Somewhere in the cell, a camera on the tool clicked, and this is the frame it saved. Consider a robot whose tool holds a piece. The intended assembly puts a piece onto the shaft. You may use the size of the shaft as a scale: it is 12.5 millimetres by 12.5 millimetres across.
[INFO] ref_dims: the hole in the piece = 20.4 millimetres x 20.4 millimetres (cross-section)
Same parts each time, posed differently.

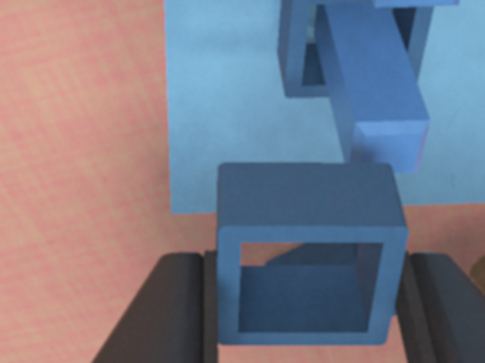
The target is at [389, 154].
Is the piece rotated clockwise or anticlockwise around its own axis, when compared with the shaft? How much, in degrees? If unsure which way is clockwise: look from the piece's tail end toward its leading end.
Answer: 0°
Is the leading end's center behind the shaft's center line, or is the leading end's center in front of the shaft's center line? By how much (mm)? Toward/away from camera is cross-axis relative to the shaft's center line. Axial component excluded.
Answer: 1 mm behind
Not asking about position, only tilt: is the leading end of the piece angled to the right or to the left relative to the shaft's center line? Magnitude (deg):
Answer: 2° right
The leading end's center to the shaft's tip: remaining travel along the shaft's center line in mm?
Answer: 9 mm

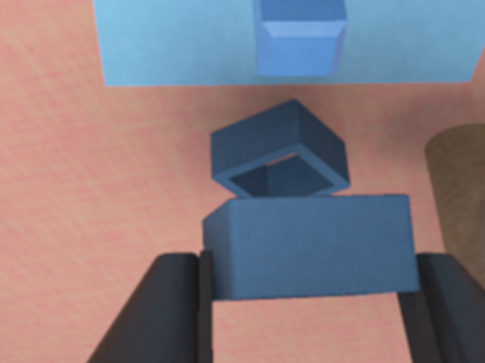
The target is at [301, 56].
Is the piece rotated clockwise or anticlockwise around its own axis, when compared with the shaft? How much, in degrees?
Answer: 8° clockwise
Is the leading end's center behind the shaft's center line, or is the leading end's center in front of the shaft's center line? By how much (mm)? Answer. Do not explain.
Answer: 19 mm behind
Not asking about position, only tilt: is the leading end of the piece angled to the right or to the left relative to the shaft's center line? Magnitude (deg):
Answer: 2° right
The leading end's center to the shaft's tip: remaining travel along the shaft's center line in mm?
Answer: 15 mm
